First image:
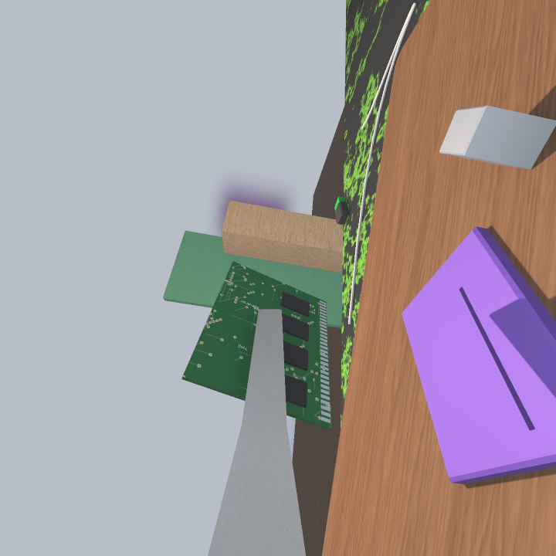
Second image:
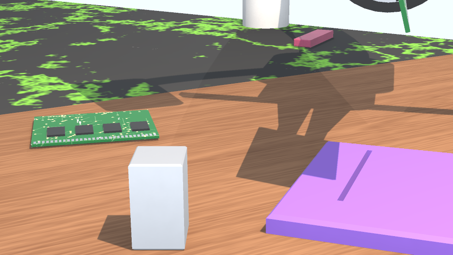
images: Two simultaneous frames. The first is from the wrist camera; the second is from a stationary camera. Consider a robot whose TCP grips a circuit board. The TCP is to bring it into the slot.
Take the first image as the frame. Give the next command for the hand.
Swing the circuit board's back end 13° down in the image and 9° away from the camera, pivoting on its leading end. Roll it 8° clockwise, as seen from its back end. Shift the circuit board 12.9 mm up in the image and 9.7 mm toward the camera. Then slide it straight in.
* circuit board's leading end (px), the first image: (327, 352)
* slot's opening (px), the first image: (489, 345)
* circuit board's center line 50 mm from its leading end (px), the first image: (215, 307)
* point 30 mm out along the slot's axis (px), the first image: (419, 334)
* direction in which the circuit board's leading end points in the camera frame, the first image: [0.90, 0.40, 0.17]
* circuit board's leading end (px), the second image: (405, 14)
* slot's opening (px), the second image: (356, 173)
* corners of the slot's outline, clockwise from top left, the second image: (367, 150), (372, 150), (343, 200), (337, 199)
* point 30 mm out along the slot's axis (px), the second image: (359, 101)
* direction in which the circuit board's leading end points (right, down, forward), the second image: [0.28, 0.92, 0.28]
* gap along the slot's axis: 63.6 mm
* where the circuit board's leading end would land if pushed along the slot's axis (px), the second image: (396, 172)
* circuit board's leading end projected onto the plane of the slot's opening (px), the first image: (470, 373)
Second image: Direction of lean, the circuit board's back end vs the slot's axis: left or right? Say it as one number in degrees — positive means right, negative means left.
-15
